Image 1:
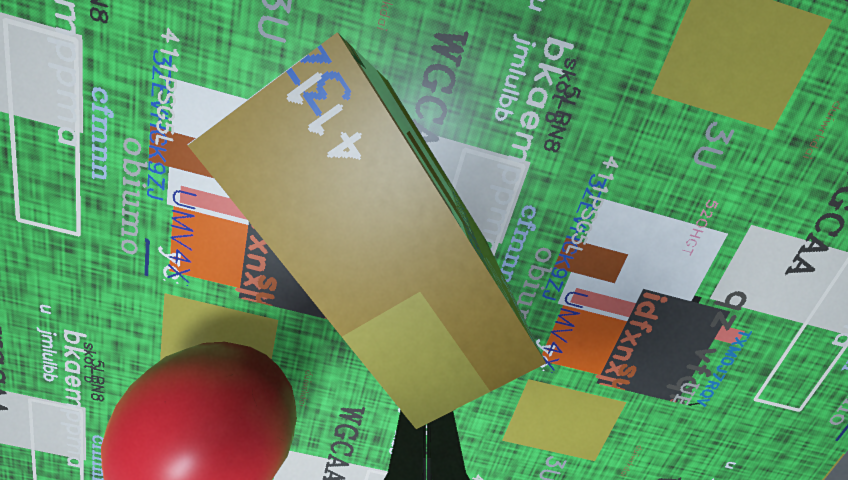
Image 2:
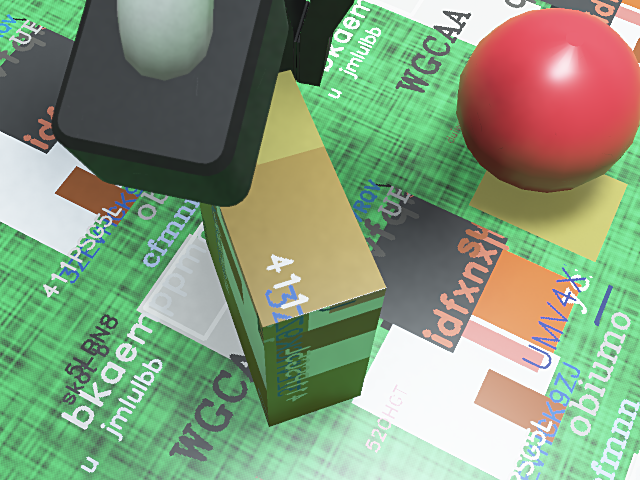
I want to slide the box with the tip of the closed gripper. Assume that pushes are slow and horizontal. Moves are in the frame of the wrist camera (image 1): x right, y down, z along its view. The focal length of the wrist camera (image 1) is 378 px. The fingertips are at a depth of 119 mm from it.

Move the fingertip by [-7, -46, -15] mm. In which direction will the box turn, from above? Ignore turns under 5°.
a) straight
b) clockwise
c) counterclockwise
a

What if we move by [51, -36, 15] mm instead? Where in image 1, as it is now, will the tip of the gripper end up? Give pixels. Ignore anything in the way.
[569, 306]

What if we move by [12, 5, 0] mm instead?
[466, 442]

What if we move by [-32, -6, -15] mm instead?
[313, 431]
